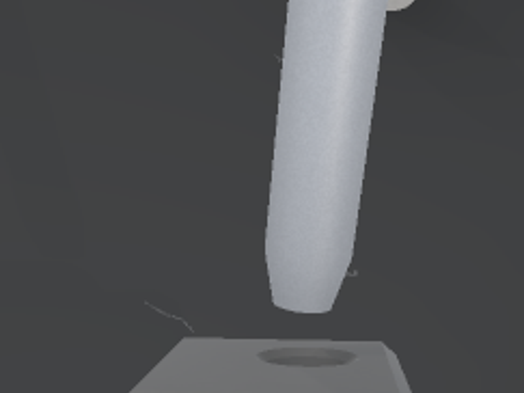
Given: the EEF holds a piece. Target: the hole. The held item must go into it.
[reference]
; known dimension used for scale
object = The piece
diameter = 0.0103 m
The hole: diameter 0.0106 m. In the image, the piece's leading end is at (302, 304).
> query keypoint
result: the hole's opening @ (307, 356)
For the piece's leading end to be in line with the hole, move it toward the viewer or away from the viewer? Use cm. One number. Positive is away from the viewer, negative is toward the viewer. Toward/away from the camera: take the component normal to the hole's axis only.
-0.18

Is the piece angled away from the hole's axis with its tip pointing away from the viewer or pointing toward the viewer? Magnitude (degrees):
Away, 7 degrees

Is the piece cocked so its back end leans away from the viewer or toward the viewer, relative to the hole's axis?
Toward

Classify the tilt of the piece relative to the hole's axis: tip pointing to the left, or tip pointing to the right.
Left

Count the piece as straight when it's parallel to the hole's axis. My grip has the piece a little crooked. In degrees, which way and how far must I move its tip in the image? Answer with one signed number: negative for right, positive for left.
-5°

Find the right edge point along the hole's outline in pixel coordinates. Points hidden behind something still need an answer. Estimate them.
(350, 357)

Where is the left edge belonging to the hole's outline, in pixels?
(263, 355)

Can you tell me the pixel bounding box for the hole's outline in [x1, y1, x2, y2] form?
[263, 348, 350, 364]

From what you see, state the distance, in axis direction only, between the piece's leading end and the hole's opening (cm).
0.60 cm

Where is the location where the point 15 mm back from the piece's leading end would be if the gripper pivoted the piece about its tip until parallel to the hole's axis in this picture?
(304, 174)

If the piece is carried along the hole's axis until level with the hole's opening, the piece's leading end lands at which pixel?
(301, 353)

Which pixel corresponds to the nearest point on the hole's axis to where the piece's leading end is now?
(308, 306)

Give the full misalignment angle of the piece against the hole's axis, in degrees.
9 degrees
